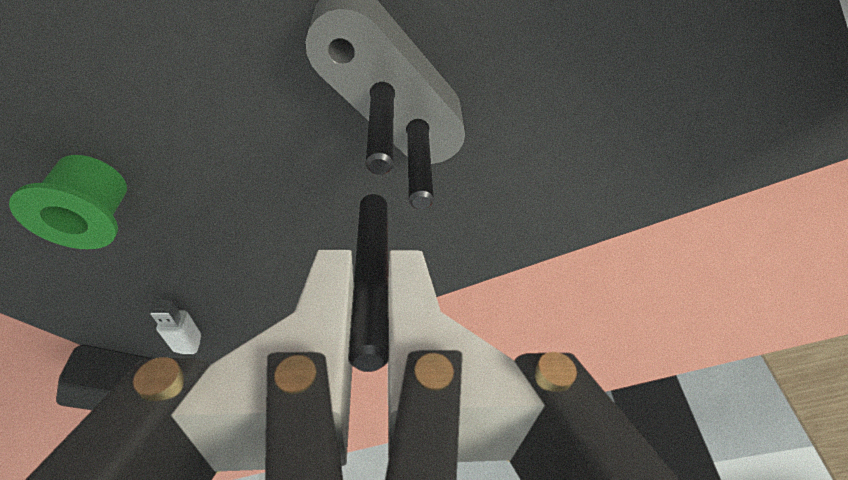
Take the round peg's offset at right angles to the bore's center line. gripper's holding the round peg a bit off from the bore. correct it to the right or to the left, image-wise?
to the left
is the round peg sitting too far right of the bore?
yes
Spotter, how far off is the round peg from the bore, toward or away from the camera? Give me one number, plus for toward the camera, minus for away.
-15.0 mm
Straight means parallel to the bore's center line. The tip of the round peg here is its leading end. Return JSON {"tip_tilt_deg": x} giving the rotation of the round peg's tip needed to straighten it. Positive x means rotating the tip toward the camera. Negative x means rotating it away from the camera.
{"tip_tilt_deg": 11}
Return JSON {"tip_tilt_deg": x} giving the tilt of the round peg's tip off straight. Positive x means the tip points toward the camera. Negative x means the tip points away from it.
{"tip_tilt_deg": -11}
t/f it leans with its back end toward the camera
true
